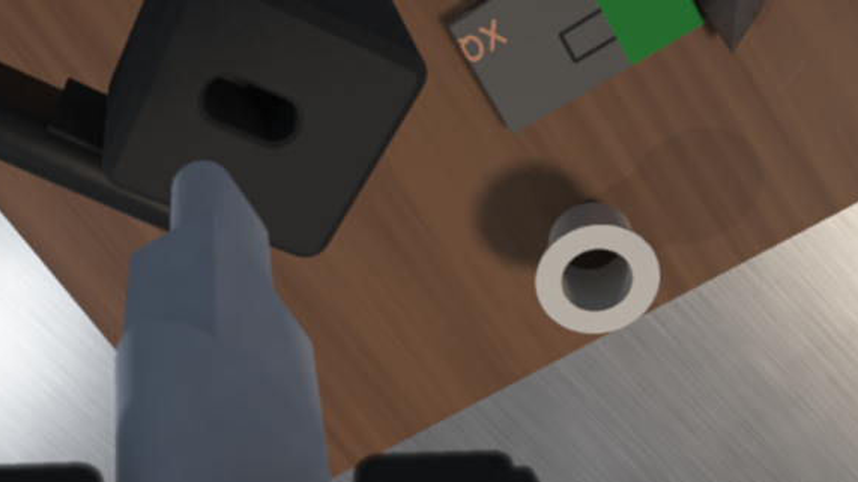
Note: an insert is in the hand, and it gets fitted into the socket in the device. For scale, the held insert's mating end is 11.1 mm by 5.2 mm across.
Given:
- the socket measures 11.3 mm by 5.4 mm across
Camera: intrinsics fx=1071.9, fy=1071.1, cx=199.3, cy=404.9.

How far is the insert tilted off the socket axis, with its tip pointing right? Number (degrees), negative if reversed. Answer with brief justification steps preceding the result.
Tip at [221, 211]
30 mm back along its center line: [227, 428]
If it were straight, that would be at [243, 434]
The difference has a component of 14.9 px left
At about 15.15 px/mm, that's 14.9 / 15.15 = 1.0 mm
Its tail end leans asin(1.0 / 30) = 2° that way, so its tip points right
So: 2
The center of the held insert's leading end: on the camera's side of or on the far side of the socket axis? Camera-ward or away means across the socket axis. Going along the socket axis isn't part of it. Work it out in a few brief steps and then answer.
Tip at [221, 211], socket at [251, 111]
Gap along the axis ≈ 29.5 mm
Pushed straight in, it lands at [207, 79]
Its miss has a component of 39.0 px towards the camera
Scale that way ≈ 8.64 px/mm
Offset = 39.0 / 8.64 = 4.5 mm
So: camera's side
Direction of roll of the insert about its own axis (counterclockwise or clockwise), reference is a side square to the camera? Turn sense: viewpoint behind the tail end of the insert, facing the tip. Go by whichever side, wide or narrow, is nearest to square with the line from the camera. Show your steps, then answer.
Across its tip, its midline runs from [197, 225] to [245, 197]
Square to the camera, that would run from [192, 212] to [249, 210]
So it's rolled about 31° counterclockwise
So: counterclockwise
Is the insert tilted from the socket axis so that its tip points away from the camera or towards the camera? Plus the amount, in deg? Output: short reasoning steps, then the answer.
Tip at [221, 211]
30 mm back along its center line: [227, 428]
If it were straight, that would be at [243, 434]
The difference has a component of 7.8 px towards the camera
At about 11.49 px/mm, that's 7.8 / 11.49 = 0.7 mm
Its tail end leans asin(0.7 / 30) = 1° that way, so its tip points away from the camera
So: away, 1 deg
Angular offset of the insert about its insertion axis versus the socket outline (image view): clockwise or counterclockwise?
clockwise
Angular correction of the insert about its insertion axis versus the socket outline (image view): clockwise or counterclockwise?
counterclockwise
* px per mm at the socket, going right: 9.0
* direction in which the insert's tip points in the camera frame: [0.00, -0.62, 0.79]
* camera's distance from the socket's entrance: 12.4 cm
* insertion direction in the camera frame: [-0.03, -0.63, 0.77]
